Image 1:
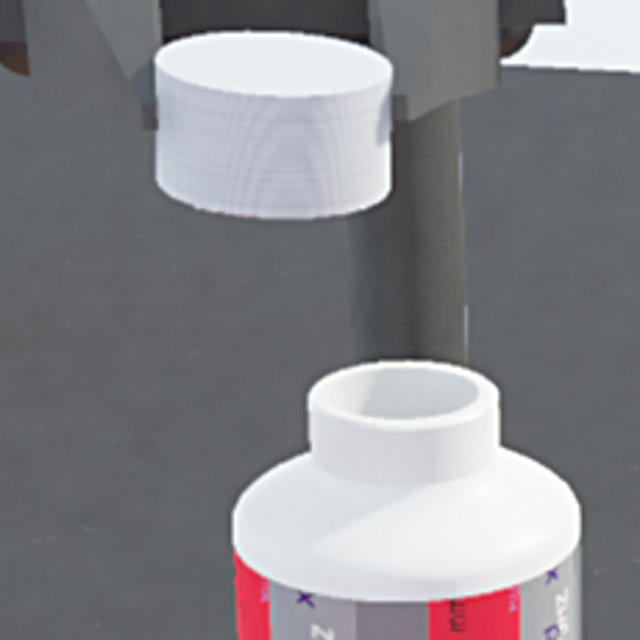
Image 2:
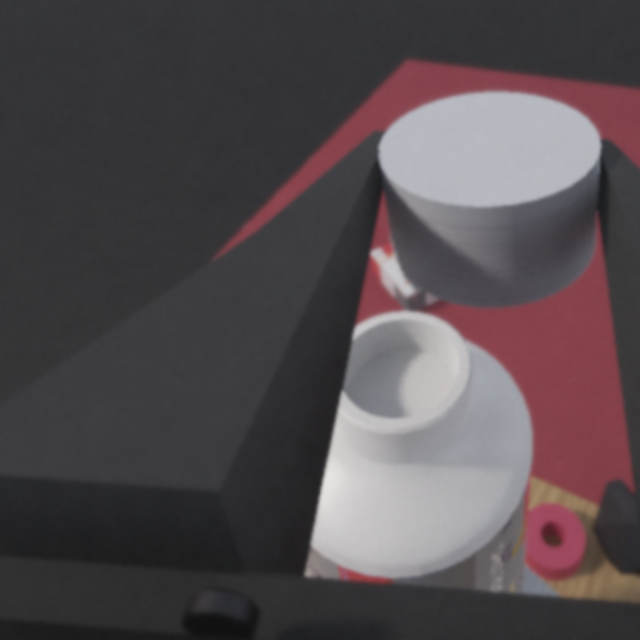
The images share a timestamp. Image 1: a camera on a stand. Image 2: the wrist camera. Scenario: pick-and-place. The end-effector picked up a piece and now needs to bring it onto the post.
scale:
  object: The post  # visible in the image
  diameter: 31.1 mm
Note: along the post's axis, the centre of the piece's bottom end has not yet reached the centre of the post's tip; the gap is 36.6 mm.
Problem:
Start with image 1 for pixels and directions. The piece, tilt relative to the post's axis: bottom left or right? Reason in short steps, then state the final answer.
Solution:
Bottom at [274, 183]
10 mm back along its center line: [274, 123]
If it were straight, that would be at [271, 123]
The difference has a component of 3.4 px right
At about 6.38 px/mm, that's 3.4 / 6.38 = 0.5 mm
Its top leans asin(0.5 / 10) = 3° that way, so its bottom points left
Final answer: Left
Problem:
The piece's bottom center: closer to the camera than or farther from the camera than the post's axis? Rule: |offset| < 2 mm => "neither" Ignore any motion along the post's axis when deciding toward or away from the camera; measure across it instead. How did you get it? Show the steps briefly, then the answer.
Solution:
Image 1: bottom at [274, 183], post at [403, 392]
Image 2: bottom at [492, 235], post at [399, 364]
Let g be the gap along the axis, d the offset away from image 1's camera, and s the offset to the right in image 1
s ≈ -19.5 mm
In image 1 it looks 34.1 mm out along the axis: 0.94 g + 0.35 d + 0.01 s = 34.1
In image 2 it looks 19.8 mm out along the axis: 0.64 g - 0.74 d + 0.19 s = 19.8
Solving: g = 36.5 mm, d = -0.2 mm
Final answer: neither
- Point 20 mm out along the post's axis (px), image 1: [399, 279]
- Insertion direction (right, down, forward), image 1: [-0.05, 0.91, 0.42]
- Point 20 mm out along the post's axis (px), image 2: [393, 296]
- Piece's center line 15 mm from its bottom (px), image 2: [489, 165]
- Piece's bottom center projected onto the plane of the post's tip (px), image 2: [491, 371]
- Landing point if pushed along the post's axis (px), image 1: [284, 395]
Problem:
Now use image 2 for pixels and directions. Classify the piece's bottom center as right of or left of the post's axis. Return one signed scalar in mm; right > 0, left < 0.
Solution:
+19.3
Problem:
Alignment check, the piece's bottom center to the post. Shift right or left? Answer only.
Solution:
Left
